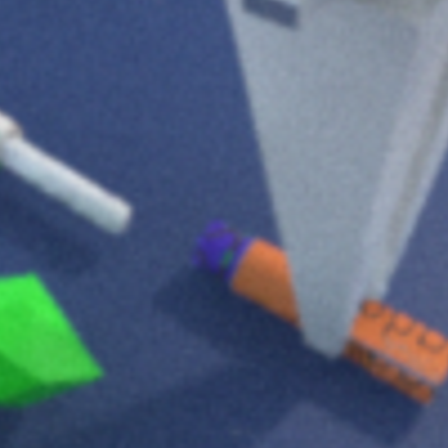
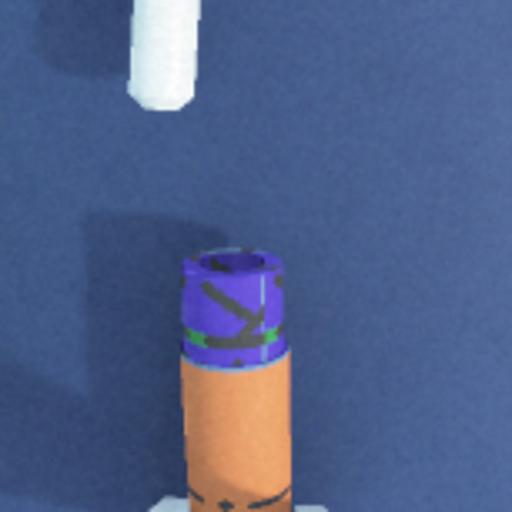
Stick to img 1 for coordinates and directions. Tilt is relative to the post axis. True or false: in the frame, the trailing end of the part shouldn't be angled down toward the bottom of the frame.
False
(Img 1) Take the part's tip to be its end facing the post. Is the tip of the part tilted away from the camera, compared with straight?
No
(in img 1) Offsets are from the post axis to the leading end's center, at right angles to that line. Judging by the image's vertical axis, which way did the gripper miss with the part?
Up
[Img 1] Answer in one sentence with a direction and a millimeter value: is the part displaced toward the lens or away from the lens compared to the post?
It is displaced 7 mm away from the lens.
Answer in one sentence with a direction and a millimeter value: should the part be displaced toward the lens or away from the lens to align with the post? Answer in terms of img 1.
It should be displaced 7 mm toward the lens.
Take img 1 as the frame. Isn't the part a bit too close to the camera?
No
